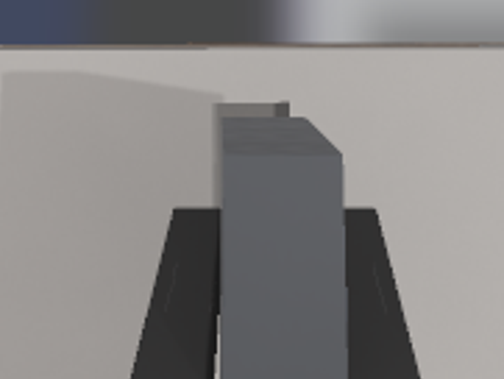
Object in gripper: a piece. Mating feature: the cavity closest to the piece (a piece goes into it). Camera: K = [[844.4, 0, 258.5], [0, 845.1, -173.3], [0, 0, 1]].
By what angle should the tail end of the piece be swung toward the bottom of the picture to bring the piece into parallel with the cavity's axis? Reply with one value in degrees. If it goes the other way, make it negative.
0

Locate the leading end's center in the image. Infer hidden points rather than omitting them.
(263, 227)

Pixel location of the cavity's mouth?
(250, 200)

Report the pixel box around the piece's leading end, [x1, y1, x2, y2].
[219, 116, 307, 345]

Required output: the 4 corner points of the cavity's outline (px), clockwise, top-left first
(212, 103), (289, 102), (291, 302), (209, 305)

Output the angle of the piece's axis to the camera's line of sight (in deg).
12

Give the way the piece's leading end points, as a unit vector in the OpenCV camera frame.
[-0.05, 0.23, 0.97]

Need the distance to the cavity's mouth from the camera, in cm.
13.8 cm

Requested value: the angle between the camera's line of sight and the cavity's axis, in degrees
12

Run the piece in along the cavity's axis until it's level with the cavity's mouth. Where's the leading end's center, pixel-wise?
(250, 201)

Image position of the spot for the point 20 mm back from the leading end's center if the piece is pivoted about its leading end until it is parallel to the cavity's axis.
(283, 270)
